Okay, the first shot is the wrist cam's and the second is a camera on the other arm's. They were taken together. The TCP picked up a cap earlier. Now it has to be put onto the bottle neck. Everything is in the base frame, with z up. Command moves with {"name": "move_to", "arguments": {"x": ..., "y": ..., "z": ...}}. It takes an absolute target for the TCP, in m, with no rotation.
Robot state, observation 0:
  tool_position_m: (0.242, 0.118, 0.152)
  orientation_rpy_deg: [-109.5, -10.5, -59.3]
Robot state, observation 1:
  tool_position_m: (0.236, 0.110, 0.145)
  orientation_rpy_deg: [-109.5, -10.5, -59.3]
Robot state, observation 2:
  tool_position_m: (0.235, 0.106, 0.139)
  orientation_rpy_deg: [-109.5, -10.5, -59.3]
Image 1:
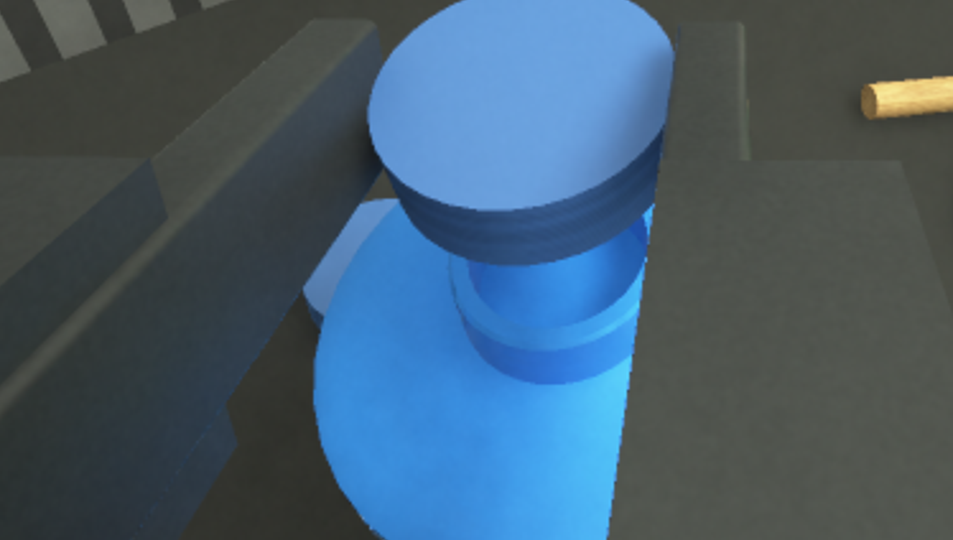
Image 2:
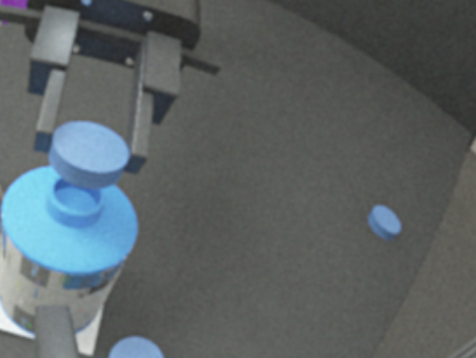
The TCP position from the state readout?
(0.235, 0.106, 0.139)

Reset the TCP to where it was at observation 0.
{"name": "move_to", "arguments": {"x": 0.242, "y": 0.118, "z": 0.152}}

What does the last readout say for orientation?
[-109.5, -10.5, -59.3]
